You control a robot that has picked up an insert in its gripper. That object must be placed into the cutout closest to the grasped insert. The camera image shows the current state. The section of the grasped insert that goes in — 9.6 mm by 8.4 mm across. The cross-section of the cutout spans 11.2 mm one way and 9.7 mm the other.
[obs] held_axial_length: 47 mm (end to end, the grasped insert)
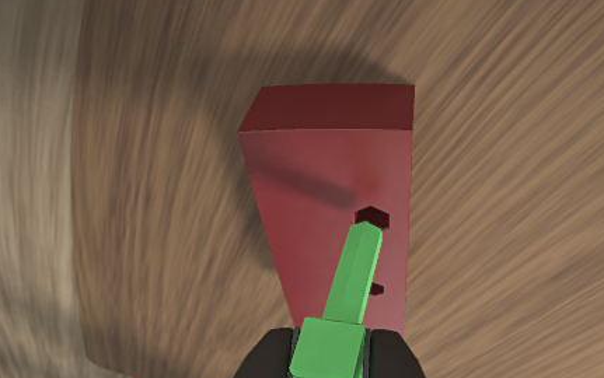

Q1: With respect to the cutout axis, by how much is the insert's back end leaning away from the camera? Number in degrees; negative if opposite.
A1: 1

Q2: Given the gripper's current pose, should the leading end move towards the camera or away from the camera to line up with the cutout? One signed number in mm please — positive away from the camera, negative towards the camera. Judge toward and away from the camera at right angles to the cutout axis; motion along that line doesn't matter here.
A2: 3.8

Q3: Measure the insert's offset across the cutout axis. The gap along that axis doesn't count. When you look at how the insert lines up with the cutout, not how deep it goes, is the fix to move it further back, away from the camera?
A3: Yes

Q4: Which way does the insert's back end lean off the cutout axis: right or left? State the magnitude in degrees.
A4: Left, 6°

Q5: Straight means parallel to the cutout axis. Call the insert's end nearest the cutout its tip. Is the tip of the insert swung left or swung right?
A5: It's swung right.

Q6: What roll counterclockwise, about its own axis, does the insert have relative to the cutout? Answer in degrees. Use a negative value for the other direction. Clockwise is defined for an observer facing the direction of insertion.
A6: 0
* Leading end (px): (366, 232)
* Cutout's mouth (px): (371, 220)
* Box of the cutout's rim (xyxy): [353, 207, 387, 233]
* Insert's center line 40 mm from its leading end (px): (331, 362)
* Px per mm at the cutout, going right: 3.5
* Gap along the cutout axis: 8.6 mm
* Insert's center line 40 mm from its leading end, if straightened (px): (349, 364)
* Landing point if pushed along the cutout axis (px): (369, 211)
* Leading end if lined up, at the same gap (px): (368, 242)
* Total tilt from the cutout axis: 6°
